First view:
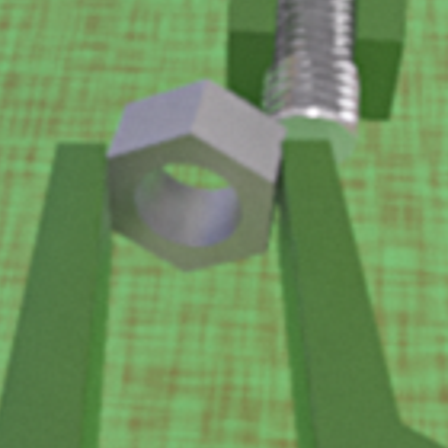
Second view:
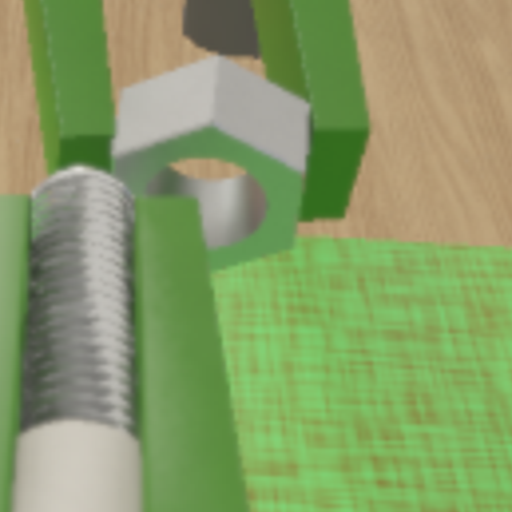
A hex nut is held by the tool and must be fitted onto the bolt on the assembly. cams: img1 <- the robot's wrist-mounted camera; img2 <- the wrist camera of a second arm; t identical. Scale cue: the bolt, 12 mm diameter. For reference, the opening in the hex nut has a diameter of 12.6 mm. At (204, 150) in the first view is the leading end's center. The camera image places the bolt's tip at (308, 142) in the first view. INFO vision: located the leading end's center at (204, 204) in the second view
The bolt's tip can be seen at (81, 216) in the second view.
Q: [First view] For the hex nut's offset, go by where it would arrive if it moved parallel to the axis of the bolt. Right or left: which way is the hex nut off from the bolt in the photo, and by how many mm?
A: Left, 12.5 mm

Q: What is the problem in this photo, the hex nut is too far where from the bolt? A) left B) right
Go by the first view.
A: A

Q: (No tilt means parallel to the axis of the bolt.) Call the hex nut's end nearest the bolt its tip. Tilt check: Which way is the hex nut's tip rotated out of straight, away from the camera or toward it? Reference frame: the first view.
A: The tip is rotated 12° away from the camera.

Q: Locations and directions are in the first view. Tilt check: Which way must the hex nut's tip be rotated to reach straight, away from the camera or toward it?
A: The tip must be rotated 12° toward the camera.

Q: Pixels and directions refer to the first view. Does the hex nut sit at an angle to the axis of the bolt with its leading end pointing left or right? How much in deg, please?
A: Right, 6°

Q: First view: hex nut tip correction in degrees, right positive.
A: -6

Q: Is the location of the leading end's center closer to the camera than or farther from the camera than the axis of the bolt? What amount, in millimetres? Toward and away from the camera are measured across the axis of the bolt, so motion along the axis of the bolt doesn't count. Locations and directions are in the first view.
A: 0.0 mm

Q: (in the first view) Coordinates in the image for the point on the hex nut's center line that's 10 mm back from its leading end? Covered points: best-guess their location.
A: (188, 205)

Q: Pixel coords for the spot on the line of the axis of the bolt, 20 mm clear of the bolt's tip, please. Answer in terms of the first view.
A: (301, 282)

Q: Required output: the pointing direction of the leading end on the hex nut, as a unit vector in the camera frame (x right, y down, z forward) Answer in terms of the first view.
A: [0.19, -0.67, 0.72]

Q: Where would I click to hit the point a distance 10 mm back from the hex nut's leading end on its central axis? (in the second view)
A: (211, 138)

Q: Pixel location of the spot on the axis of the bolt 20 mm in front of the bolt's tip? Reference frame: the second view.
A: (83, 117)

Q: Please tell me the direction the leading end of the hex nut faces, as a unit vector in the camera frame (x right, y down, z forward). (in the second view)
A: [-0.14, 0.76, -0.64]

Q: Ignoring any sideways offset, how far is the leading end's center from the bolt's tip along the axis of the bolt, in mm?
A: 2.4 mm

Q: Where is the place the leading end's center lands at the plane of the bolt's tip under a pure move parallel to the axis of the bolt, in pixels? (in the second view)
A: (205, 217)

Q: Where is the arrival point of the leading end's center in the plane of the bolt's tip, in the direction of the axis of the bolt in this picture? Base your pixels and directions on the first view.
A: (206, 134)
